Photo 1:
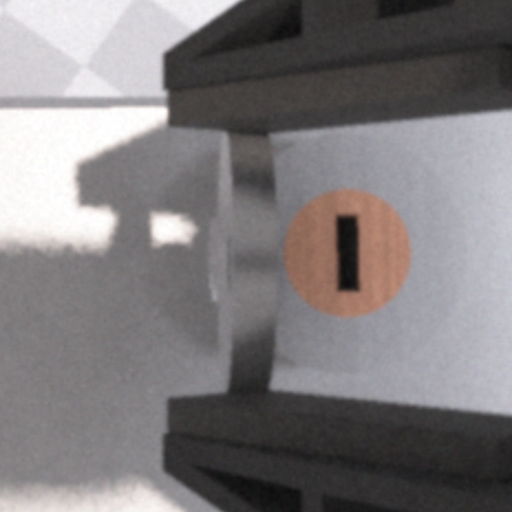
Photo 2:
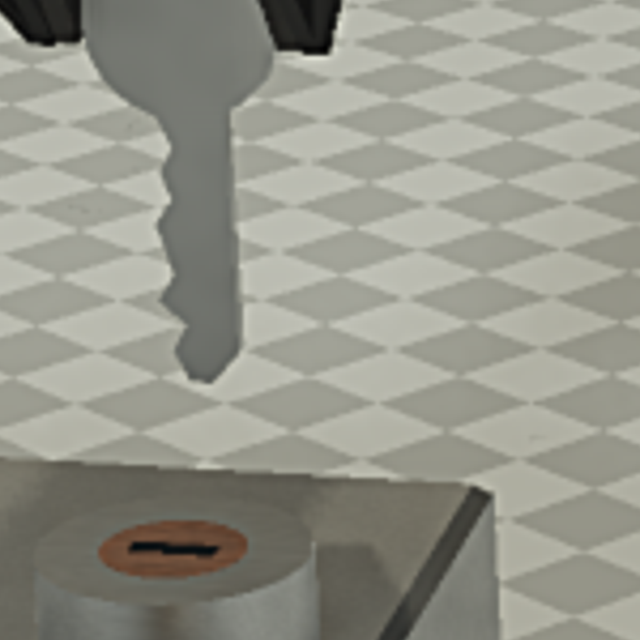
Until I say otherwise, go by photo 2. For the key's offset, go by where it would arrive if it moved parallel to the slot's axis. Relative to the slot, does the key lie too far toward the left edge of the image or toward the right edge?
It lies too far toward the right edge.
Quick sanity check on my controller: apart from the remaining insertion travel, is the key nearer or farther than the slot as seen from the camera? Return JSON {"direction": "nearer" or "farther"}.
{"direction": "farther"}
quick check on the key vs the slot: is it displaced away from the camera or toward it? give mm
away from the camera, 13.6 mm
